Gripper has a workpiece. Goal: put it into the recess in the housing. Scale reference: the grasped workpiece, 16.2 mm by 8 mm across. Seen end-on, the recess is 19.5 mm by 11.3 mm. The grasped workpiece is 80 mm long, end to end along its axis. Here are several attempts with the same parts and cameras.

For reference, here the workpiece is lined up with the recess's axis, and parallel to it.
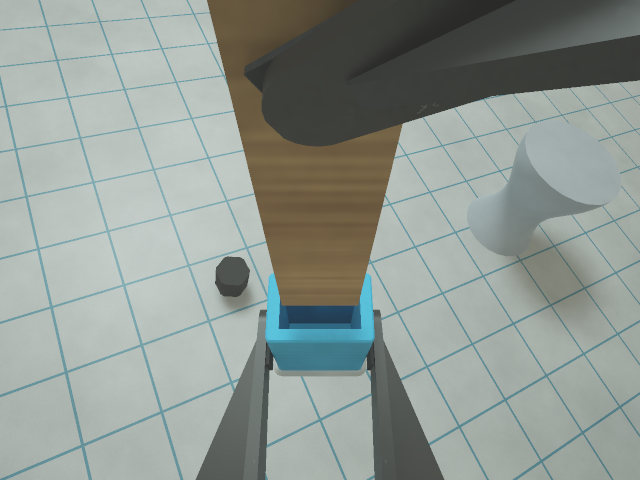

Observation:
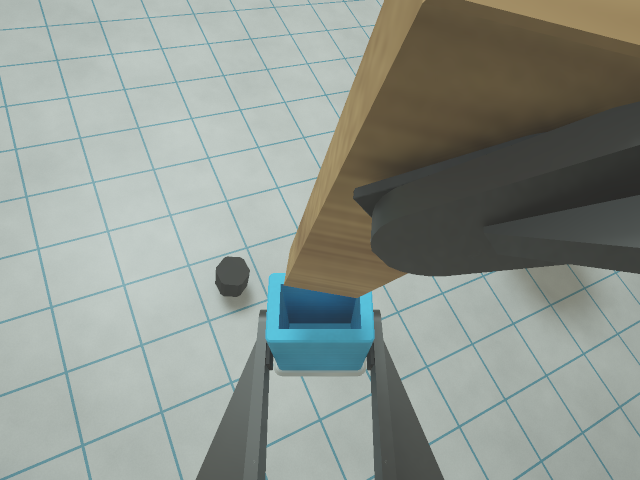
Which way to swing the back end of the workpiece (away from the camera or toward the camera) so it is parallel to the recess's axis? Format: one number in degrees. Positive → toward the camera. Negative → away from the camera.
-13

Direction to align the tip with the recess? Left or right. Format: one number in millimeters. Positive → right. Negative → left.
-0.7

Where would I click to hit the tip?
(323, 274)

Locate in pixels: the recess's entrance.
(319, 305)

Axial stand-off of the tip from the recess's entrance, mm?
13.0 mm

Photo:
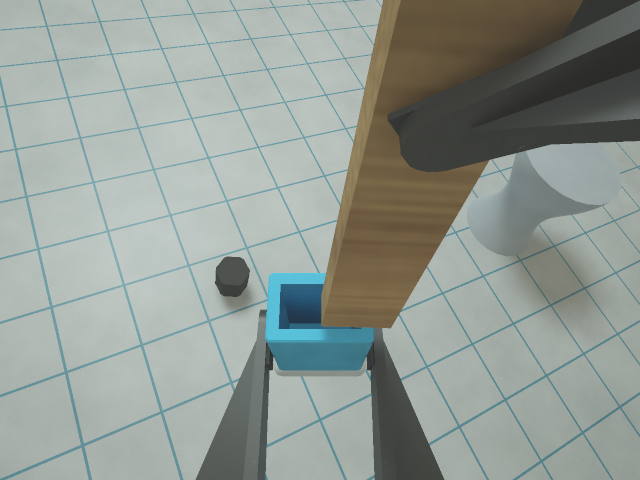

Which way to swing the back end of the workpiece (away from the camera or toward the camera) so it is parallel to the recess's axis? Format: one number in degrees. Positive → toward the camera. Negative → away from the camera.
7

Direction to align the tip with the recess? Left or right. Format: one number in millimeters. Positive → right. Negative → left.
-8.6

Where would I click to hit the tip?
(355, 311)

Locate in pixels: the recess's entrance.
(319, 305)

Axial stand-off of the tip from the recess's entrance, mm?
1.3 mm

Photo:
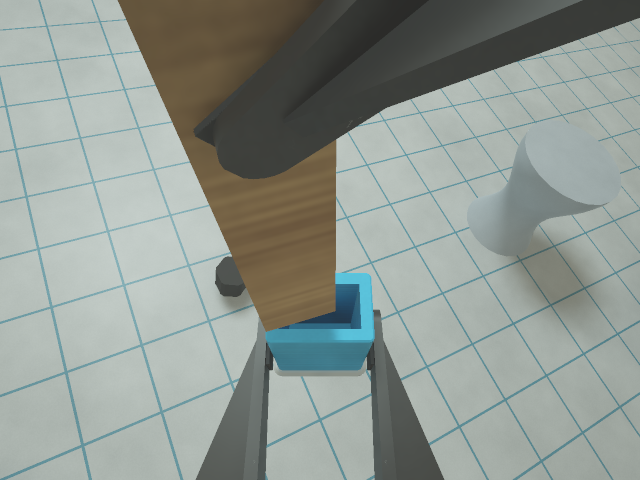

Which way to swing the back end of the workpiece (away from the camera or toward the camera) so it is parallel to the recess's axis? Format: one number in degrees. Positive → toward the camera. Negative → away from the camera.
3

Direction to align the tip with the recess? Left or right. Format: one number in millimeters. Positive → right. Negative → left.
5.5

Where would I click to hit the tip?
(296, 305)

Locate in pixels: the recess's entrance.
(319, 305)

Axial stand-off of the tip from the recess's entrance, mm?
5.5 mm

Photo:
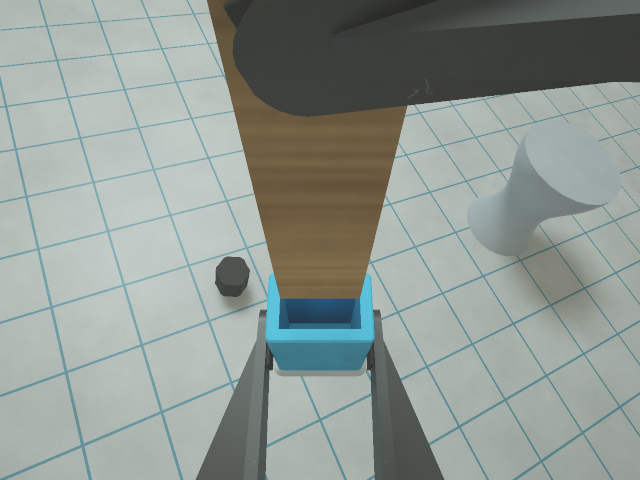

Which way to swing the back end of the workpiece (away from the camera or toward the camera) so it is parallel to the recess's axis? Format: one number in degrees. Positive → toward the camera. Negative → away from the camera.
0

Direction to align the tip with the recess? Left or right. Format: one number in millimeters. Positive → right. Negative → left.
0.0

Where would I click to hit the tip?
(320, 280)

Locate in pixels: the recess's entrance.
(319, 305)

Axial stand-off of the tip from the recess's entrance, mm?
16.9 mm

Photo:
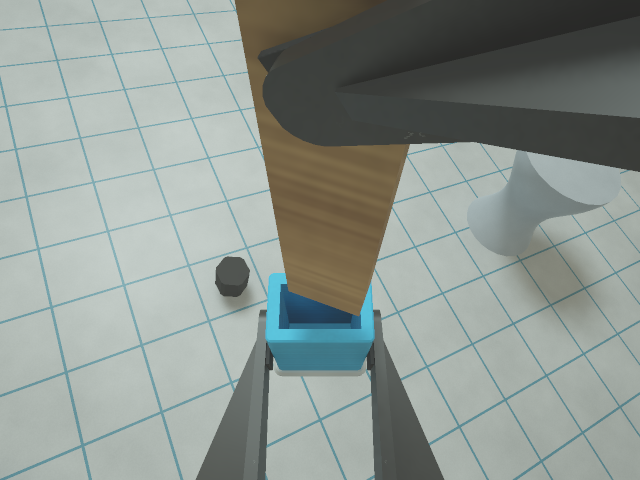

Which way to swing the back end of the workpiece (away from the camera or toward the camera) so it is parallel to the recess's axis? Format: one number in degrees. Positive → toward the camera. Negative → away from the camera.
0

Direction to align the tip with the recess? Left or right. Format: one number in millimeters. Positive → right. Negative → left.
-2.1

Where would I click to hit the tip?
(329, 287)

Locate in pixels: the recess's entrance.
(319, 305)

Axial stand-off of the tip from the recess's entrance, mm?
11.1 mm

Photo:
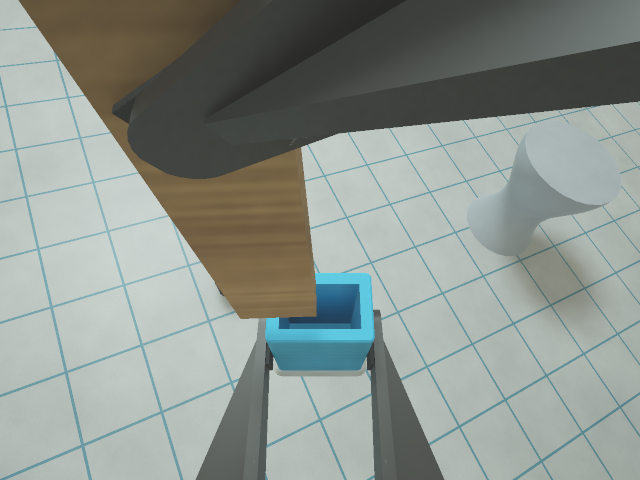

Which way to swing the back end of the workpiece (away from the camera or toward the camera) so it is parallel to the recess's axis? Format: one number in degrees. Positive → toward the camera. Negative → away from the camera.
0

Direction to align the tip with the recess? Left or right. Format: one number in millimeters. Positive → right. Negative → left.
9.1

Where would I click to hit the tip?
(279, 300)

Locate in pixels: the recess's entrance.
(319, 305)

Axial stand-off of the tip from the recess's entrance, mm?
11.2 mm

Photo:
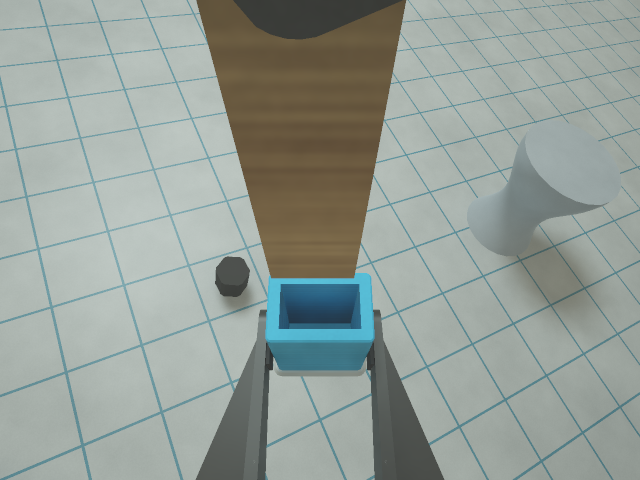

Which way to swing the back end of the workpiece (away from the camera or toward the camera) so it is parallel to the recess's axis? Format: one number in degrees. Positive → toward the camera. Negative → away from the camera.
0

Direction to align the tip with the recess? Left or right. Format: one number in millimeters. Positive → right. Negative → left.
1.4

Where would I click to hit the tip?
(312, 260)

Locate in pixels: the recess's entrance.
(319, 305)

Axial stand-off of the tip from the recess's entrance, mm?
21.7 mm
